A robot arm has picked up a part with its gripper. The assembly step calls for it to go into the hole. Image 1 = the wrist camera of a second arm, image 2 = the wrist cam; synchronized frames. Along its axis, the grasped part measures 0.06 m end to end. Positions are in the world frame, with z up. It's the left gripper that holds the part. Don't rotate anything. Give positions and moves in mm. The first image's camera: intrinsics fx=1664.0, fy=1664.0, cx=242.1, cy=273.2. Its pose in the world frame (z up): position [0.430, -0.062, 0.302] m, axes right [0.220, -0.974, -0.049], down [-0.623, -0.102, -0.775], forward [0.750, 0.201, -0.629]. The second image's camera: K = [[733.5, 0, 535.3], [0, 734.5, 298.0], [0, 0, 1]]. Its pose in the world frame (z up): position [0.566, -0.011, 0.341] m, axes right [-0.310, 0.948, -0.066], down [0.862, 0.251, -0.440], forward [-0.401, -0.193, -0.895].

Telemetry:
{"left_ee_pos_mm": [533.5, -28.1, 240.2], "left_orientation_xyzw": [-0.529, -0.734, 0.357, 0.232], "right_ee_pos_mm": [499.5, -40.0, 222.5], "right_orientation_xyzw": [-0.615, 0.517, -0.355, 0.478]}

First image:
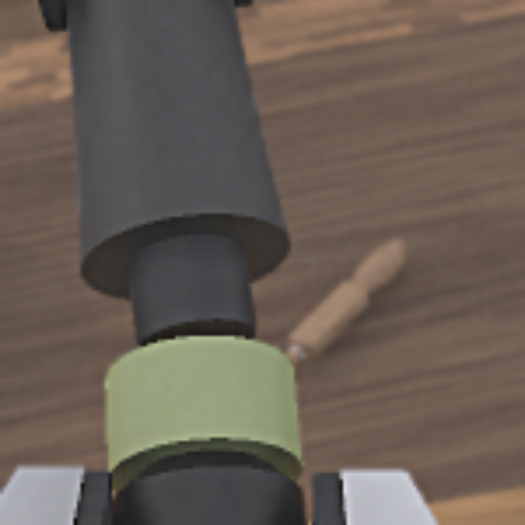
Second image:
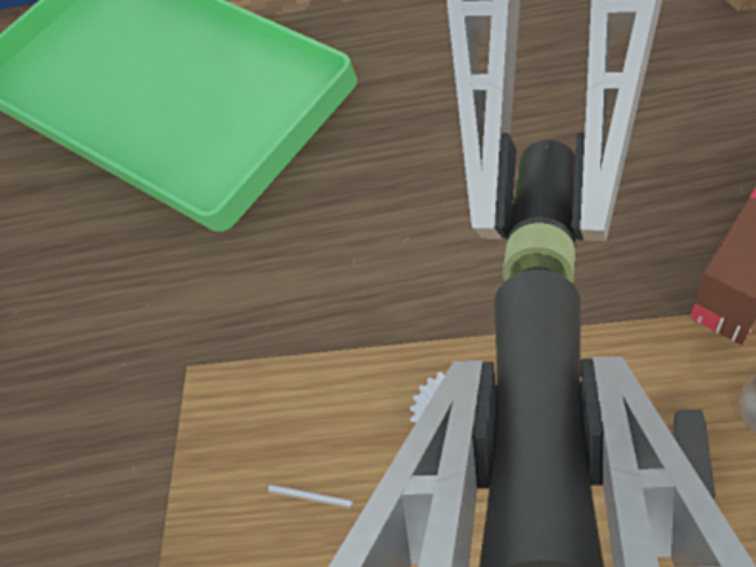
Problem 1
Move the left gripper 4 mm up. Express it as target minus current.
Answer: [0.0, 0.0, 4.0]
